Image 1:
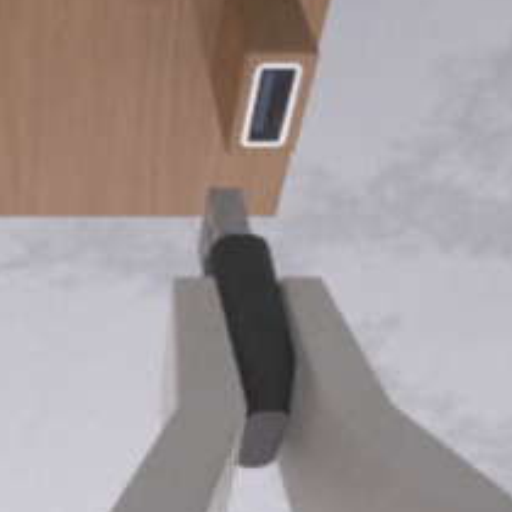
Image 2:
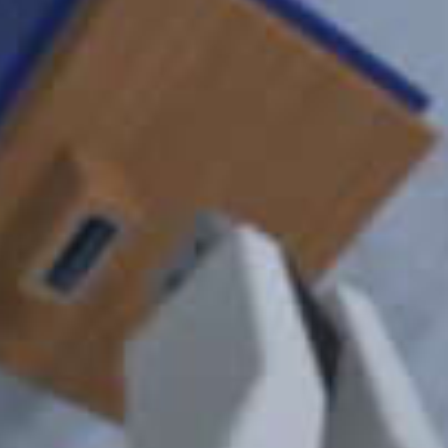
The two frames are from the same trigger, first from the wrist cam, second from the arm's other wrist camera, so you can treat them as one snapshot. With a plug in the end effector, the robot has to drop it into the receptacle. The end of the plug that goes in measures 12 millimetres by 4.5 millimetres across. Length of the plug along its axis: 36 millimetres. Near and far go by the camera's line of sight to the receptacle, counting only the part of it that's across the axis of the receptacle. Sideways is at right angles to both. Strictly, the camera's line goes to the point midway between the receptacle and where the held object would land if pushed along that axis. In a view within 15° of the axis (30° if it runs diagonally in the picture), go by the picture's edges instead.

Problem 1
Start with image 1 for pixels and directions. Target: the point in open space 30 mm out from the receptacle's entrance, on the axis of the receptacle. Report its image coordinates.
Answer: (315, 261)
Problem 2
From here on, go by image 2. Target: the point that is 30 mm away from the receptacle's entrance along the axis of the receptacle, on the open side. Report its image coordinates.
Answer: (119, 384)
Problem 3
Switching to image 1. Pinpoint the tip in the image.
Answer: (218, 218)
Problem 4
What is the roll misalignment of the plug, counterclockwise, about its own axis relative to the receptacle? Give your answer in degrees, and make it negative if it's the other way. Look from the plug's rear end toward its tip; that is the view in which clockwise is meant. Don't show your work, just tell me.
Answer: 0
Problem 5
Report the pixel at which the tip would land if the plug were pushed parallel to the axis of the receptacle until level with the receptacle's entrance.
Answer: (208, 170)
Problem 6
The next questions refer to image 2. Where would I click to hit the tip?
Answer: (189, 250)
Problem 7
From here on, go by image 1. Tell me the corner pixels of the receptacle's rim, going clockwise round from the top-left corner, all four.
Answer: (261, 68), (297, 68), (279, 142), (245, 142)
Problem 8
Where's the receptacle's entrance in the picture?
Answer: (270, 106)
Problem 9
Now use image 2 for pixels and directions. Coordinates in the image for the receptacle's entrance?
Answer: (78, 255)
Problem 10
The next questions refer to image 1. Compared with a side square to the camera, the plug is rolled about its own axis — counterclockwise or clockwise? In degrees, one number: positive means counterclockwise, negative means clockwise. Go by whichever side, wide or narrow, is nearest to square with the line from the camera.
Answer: -16
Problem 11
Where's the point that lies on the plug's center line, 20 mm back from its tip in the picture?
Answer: (239, 329)
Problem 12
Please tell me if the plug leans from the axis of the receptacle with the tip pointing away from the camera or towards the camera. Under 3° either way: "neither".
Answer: neither
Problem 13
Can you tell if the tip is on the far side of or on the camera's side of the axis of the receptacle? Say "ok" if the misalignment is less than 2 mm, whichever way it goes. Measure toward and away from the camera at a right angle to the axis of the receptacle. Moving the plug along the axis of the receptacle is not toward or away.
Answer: far side
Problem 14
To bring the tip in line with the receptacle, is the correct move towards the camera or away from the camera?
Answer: towards
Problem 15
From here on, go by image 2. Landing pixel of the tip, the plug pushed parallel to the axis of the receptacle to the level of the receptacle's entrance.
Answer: (170, 213)
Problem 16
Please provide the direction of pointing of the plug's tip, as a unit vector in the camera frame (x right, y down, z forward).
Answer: [-0.10, -0.47, 0.88]
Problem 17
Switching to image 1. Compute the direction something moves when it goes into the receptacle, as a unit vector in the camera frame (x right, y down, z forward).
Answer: [0.00, -0.74, 0.68]
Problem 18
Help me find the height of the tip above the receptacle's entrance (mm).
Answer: 10.6
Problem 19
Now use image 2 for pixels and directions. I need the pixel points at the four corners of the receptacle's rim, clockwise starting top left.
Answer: (90, 210), (119, 227), (67, 298), (38, 282)
